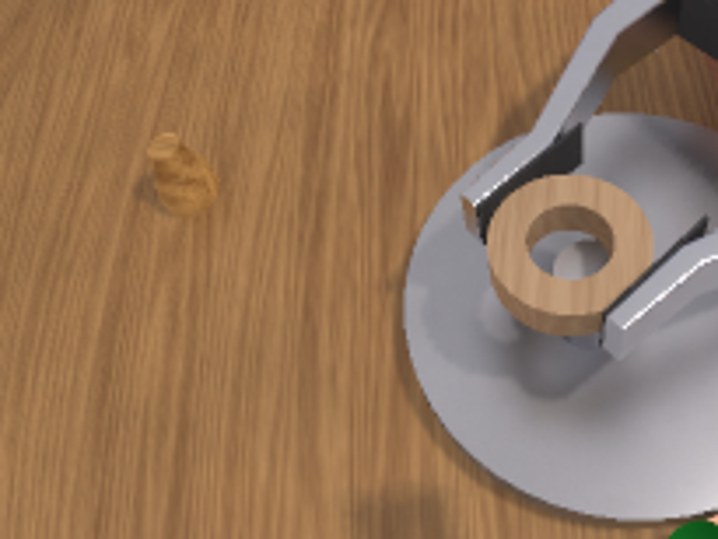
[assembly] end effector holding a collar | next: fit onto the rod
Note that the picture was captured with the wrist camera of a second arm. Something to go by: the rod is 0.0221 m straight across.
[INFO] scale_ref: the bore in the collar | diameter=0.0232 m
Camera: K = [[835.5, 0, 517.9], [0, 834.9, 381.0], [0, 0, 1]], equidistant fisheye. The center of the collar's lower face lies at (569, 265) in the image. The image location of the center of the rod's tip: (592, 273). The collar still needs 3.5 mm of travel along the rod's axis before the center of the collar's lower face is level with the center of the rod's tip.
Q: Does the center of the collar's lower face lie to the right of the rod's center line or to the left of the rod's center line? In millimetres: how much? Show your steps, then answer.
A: Bottom at (569, 265), rod at (592, 273)
Gap along the axis ≈ 3.5 mm
Pushed straight on, it lands at (569, 272)
Its miss has a component of 23.4 px left
Scale that way ≈ 3.61 px/mm
Offset = 23.4 / 3.61 = 6.5 mm
=> left, 6.5 mm
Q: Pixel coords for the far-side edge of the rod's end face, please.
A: (593, 239)
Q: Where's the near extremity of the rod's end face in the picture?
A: (591, 308)
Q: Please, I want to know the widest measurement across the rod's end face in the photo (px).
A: 79 px
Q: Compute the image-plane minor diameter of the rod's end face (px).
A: 68 px
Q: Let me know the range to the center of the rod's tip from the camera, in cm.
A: 23.2 cm
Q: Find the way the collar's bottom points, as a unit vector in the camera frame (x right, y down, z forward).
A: [0.03, 0.38, 0.92]
